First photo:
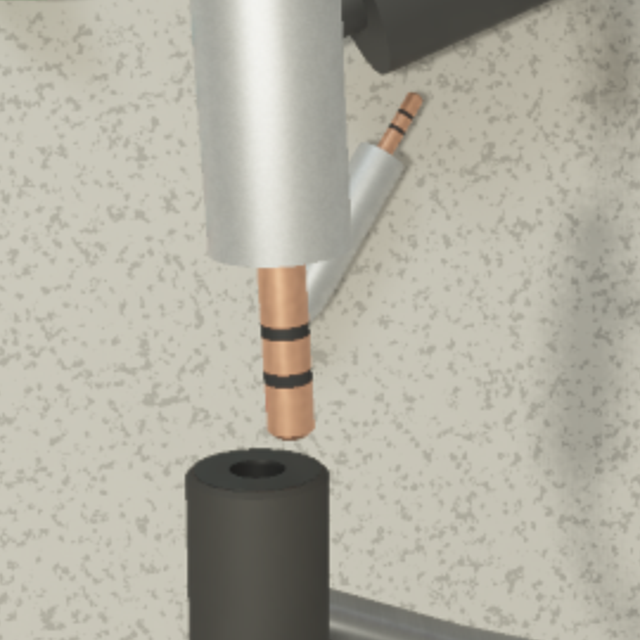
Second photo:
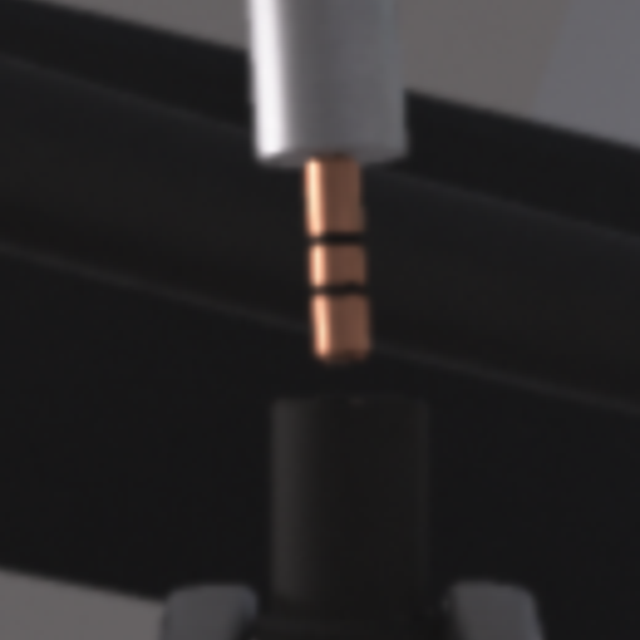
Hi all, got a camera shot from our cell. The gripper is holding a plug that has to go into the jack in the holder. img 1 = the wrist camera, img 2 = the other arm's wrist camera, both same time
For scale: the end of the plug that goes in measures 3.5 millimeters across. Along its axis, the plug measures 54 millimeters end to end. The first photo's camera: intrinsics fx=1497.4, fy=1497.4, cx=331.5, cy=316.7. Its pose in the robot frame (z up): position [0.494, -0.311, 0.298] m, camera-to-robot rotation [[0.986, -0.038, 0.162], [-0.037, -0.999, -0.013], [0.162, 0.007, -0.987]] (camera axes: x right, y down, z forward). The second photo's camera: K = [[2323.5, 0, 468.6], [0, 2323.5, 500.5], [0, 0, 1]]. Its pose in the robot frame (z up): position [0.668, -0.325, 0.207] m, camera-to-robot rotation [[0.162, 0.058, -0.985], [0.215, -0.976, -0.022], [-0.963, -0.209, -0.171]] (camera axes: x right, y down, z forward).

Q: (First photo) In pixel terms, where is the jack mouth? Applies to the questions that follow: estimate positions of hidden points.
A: [257, 469]

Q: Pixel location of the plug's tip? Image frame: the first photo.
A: [291, 434]

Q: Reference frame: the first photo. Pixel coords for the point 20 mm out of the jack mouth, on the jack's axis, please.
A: [254, 200]

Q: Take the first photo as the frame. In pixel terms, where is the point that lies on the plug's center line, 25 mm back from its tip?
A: [270, 93]

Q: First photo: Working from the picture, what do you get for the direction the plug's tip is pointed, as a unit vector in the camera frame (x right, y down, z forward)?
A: [0.05, 0.96, 0.28]

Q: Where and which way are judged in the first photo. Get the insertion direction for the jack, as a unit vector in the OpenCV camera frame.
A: [0.00, 0.97, 0.23]

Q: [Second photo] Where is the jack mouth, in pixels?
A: [348, 398]

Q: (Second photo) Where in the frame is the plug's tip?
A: [343, 359]

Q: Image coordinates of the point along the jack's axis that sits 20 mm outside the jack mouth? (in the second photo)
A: [347, 110]

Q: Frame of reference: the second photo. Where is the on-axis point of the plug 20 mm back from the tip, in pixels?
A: [327, 69]

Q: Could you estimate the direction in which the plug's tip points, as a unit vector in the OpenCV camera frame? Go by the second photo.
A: [0.06, 1.00, 0.01]

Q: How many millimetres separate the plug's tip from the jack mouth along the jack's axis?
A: 3 mm

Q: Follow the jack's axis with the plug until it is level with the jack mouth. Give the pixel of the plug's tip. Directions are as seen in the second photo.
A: [344, 399]

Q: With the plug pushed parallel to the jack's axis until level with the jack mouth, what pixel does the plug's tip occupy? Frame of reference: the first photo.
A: [291, 470]

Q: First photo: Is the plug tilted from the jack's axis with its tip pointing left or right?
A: Right

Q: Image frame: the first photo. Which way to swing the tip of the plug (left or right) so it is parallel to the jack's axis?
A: Left

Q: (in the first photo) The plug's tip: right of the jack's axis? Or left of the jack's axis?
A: Right

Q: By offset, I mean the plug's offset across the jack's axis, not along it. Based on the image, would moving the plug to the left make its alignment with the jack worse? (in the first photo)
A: No

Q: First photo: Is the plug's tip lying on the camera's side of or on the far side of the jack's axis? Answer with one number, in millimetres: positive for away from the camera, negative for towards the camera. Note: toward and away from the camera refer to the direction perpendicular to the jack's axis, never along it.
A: 0

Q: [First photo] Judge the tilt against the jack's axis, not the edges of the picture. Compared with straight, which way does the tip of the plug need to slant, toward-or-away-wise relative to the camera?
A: Toward the camera

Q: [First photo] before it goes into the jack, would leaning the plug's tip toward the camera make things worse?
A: no

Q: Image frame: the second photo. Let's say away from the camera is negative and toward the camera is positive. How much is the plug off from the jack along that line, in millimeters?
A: +3 mm

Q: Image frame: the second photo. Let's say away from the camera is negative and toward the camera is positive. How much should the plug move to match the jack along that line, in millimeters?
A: -3 mm

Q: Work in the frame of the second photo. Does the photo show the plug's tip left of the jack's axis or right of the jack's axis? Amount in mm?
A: 0 mm
